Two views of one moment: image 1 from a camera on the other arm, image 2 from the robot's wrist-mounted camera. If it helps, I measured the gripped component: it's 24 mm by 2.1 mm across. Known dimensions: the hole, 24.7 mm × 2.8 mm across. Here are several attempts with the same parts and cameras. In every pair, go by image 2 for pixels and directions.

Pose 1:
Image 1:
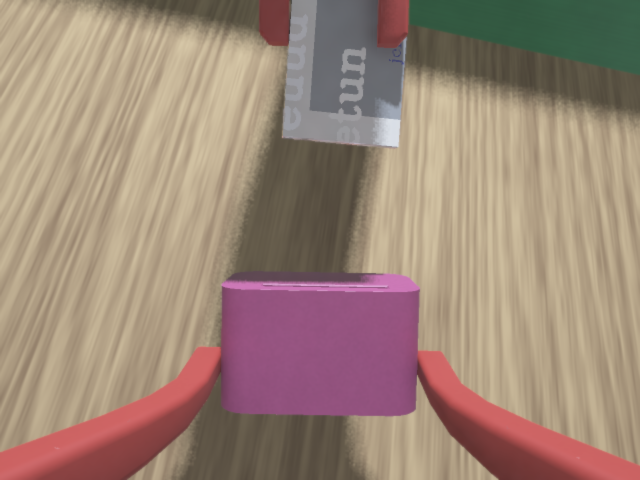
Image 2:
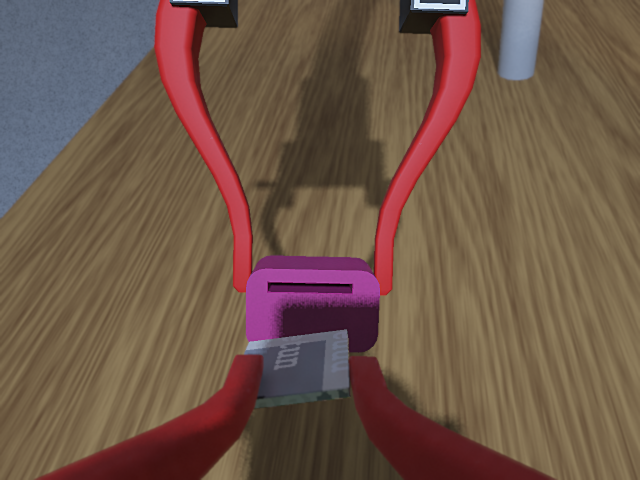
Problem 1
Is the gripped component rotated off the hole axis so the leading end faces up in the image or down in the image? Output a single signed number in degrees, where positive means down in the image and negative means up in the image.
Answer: -3
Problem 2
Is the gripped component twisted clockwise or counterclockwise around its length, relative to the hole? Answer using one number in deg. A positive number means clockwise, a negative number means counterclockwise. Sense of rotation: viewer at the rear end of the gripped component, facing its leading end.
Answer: -10
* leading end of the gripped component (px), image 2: (298, 339)

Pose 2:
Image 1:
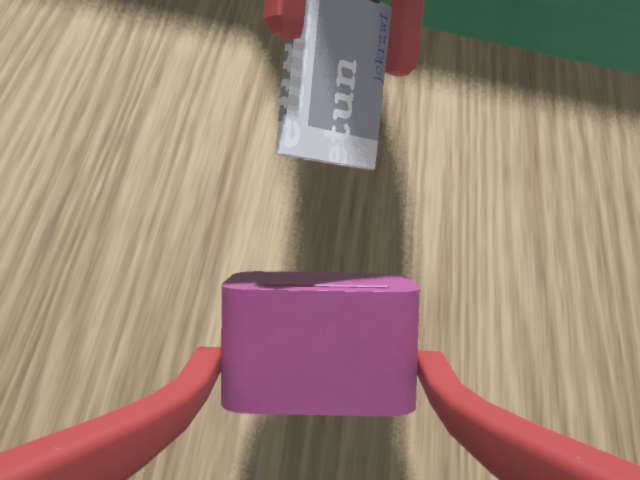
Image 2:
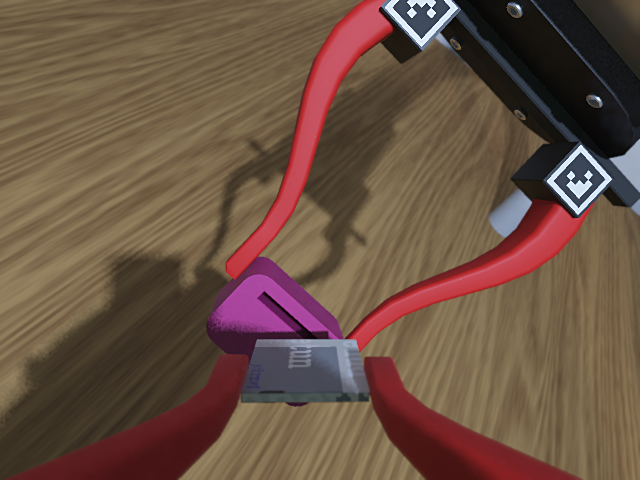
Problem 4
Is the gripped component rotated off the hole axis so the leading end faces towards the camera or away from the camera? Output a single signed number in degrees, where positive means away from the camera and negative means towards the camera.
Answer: +3
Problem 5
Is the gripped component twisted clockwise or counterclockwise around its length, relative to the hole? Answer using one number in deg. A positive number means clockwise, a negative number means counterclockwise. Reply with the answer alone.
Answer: -44
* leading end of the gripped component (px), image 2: (306, 343)

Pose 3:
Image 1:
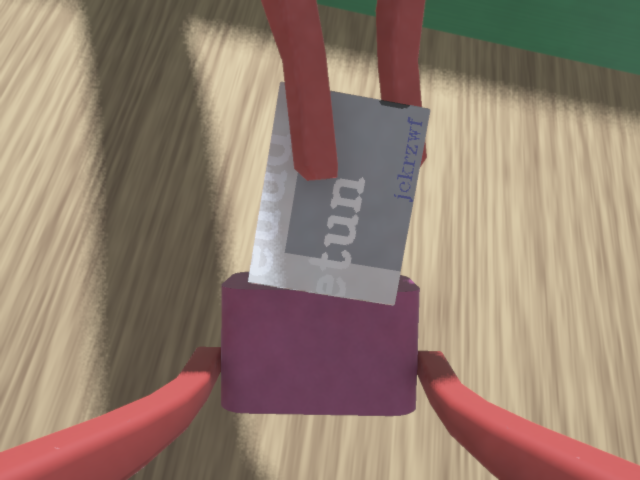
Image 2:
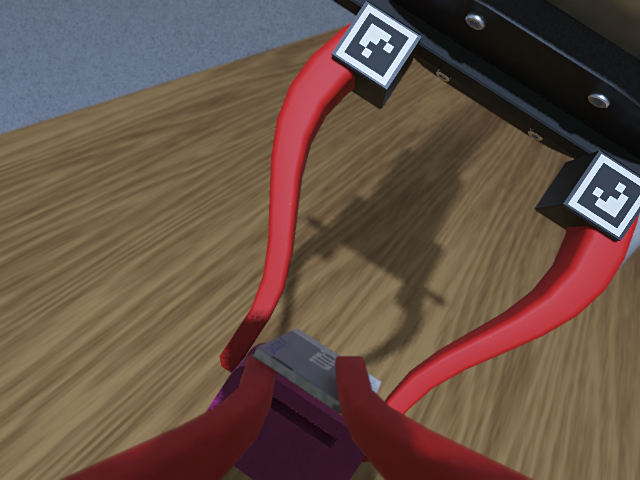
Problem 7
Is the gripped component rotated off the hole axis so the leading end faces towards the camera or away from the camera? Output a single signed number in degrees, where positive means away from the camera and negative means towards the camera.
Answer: +3
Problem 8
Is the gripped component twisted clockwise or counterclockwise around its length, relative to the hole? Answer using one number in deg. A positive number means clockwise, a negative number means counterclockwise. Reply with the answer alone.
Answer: -3
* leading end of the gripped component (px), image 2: (336, 357)

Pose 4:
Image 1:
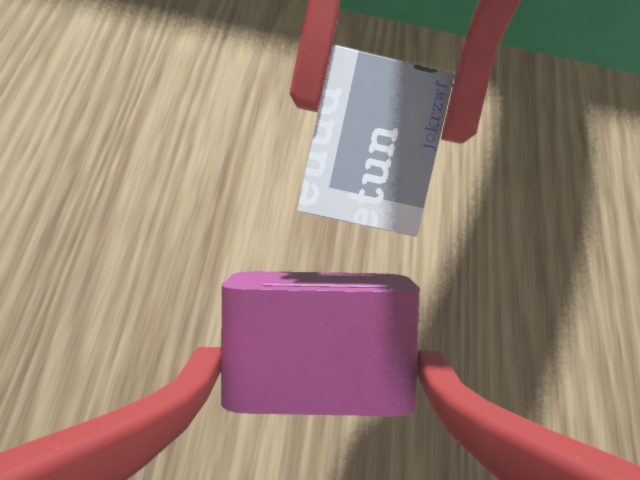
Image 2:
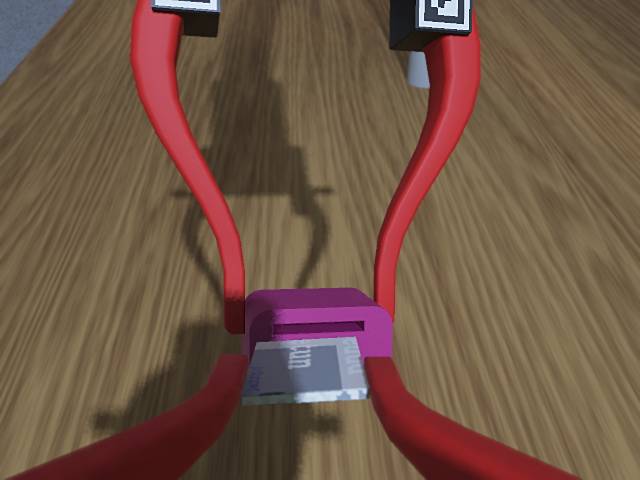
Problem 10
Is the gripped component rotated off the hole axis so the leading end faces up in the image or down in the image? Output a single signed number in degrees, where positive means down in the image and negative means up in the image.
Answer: 0
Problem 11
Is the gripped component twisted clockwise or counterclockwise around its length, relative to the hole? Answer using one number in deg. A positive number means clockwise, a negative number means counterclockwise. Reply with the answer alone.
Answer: -4
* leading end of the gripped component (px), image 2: (306, 343)

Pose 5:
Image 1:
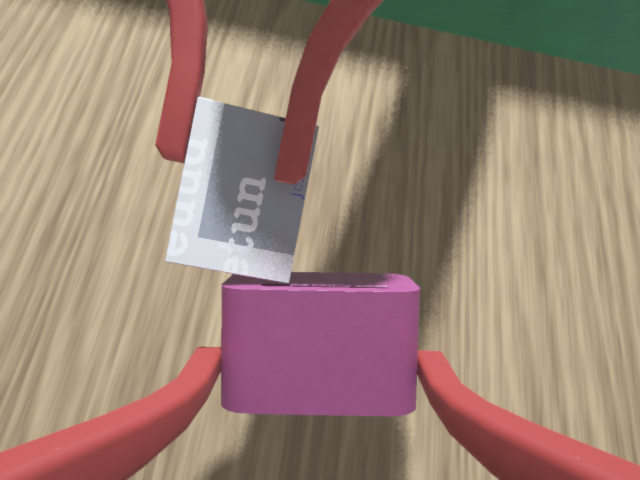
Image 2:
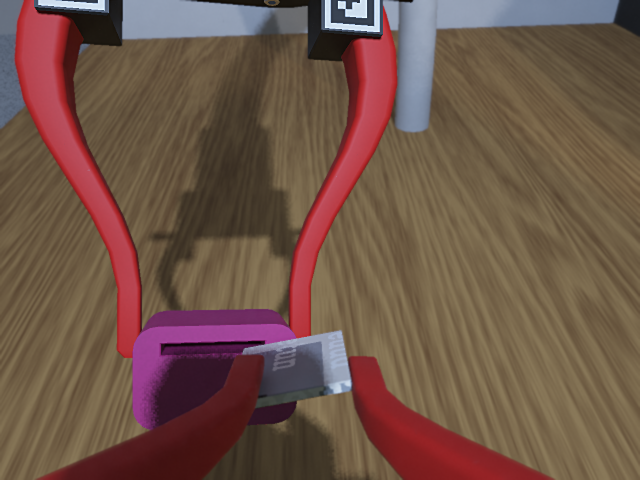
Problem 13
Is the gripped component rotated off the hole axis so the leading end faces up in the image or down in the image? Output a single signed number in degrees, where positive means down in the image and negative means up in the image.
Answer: -6
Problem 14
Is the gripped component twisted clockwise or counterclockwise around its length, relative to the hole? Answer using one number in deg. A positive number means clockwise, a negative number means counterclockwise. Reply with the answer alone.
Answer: -12
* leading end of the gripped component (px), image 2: (293, 343)

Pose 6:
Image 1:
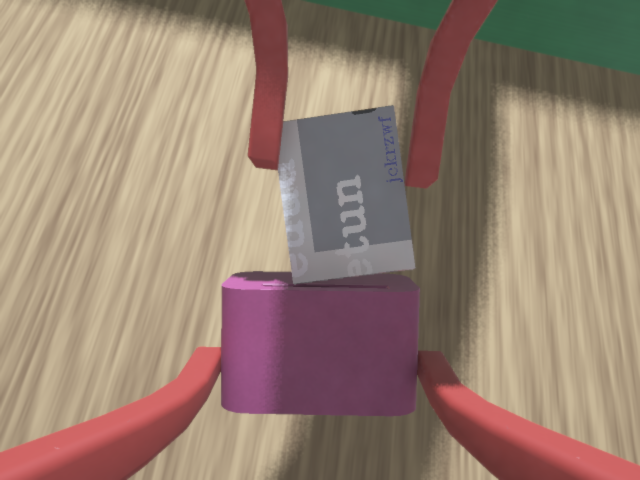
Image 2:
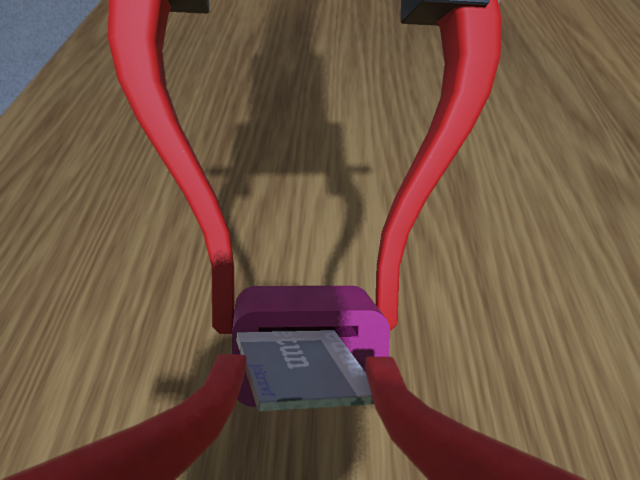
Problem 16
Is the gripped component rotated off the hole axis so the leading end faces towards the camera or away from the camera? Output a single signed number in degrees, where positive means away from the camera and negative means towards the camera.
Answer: -6
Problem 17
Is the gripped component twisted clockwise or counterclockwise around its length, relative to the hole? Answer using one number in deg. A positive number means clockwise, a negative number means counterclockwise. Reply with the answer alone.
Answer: +3
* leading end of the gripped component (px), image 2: (286, 335)
